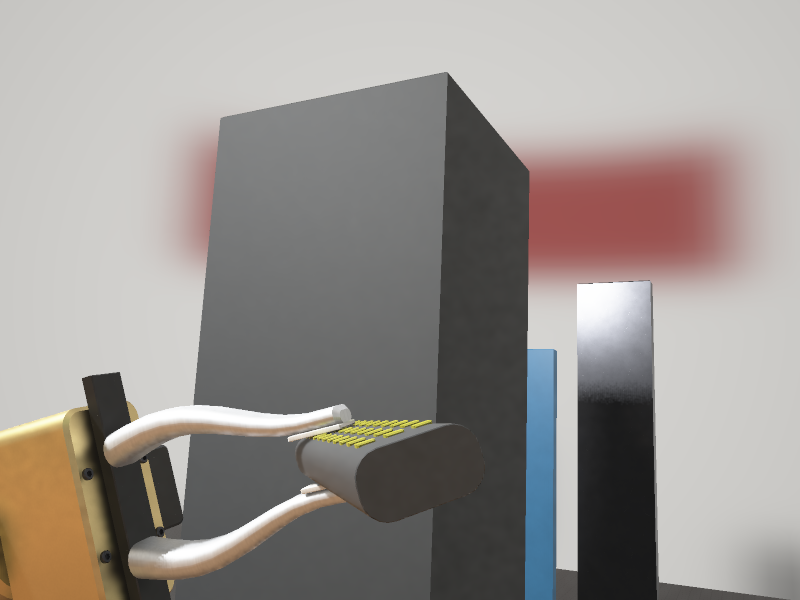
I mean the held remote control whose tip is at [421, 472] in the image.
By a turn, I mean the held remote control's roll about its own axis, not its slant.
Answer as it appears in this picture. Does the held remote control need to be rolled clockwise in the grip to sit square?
Yes
